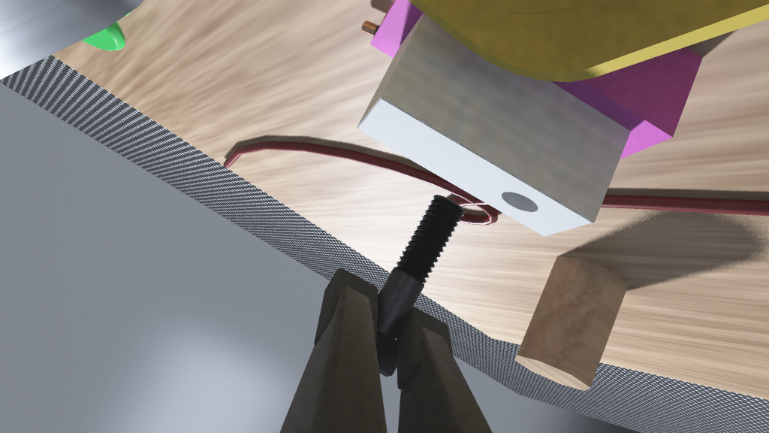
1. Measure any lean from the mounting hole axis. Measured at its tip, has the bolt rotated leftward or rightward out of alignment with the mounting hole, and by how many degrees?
Rightward, 4°

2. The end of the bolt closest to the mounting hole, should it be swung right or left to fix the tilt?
It should be swung left.

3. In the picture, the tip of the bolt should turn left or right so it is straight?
left

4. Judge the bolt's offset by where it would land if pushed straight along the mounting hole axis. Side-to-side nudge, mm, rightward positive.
14.0 mm

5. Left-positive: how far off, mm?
14.0 mm

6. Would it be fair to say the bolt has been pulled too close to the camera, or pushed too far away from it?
pulled

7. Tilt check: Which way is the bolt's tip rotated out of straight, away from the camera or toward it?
The tip is rotated 6° toward the camera.
